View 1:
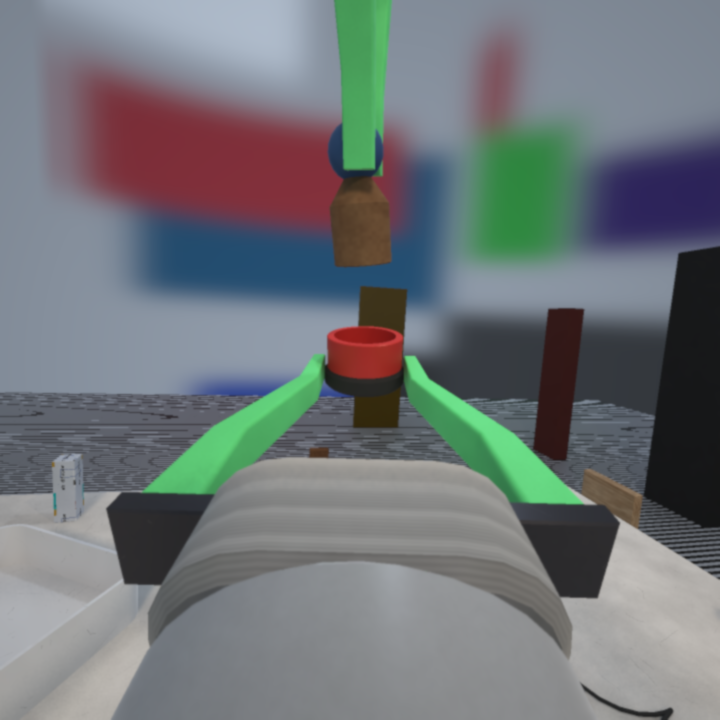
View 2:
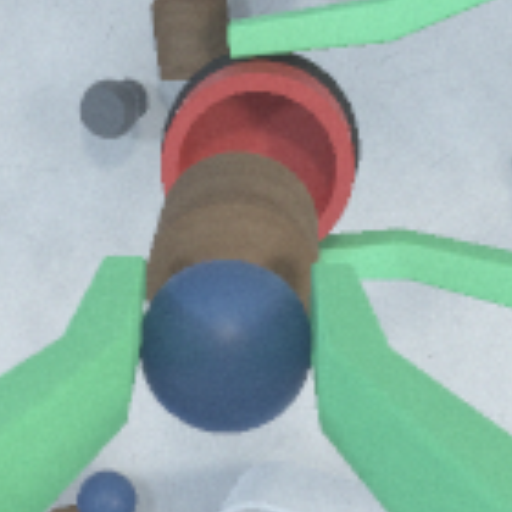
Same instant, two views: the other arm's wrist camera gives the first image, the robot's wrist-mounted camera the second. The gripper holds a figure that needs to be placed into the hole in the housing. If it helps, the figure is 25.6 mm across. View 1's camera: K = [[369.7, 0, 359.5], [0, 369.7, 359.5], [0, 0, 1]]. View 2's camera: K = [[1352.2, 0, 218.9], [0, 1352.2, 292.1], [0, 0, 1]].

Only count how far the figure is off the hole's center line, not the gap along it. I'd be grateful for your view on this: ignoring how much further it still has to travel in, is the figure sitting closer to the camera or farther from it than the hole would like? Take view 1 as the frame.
farther
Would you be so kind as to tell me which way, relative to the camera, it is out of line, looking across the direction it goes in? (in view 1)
Away from the camera
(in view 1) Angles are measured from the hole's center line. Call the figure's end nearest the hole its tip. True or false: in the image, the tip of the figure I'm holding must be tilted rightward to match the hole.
False
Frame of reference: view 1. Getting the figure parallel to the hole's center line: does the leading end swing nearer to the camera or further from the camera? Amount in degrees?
Nearer, 0.2 degrees
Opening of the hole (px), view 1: (365, 335)
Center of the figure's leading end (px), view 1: (363, 264)
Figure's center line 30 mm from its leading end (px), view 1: (358, 191)
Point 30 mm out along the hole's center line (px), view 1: (366, 270)
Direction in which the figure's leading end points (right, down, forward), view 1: [0.07, 0.94, 0.33]
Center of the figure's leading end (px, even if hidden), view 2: (238, 226)
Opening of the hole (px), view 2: (257, 170)
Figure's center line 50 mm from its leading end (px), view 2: (224, 363)
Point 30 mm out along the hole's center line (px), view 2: (249, 212)
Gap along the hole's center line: 32.4 mm
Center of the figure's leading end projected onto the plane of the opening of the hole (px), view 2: (247, 179)
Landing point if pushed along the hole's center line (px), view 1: (361, 333)
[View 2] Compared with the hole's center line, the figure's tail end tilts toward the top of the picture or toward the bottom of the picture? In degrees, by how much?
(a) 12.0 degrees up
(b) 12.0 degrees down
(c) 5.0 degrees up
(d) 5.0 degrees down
d
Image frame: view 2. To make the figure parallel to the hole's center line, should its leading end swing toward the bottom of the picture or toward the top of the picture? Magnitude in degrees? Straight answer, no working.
Down, 5.0 degrees
